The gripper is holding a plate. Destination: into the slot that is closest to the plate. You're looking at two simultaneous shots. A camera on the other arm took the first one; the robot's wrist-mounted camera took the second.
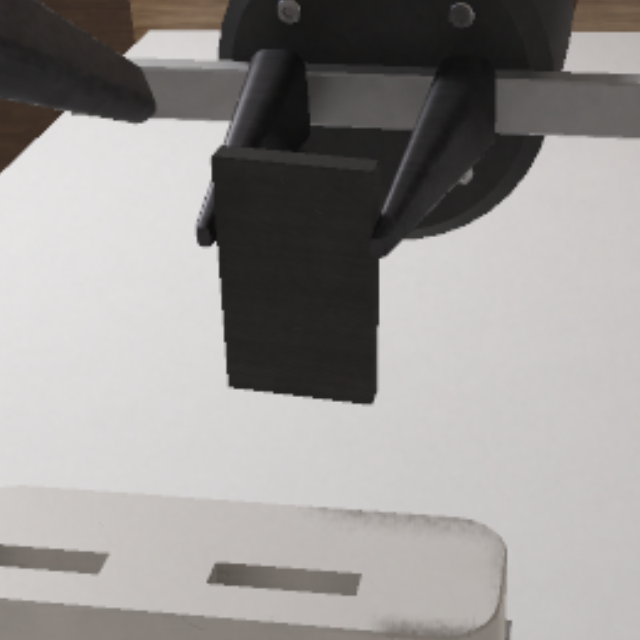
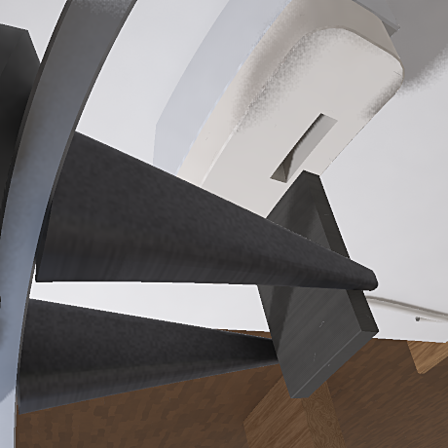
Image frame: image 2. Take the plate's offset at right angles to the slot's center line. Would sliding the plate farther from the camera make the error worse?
No

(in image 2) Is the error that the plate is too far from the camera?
No

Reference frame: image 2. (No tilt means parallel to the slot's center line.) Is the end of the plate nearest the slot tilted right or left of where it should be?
left

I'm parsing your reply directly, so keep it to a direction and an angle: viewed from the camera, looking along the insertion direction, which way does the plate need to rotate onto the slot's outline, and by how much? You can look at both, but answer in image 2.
counterclockwise 2°

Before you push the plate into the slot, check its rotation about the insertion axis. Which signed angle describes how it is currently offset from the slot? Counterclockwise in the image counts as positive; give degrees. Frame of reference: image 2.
-2°

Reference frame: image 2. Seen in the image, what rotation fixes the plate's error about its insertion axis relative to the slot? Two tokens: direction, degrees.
anticlockwise 2

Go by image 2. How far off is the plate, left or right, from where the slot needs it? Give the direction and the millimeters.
9 mm left

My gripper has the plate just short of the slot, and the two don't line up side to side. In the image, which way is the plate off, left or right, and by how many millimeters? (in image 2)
Left, 9 mm
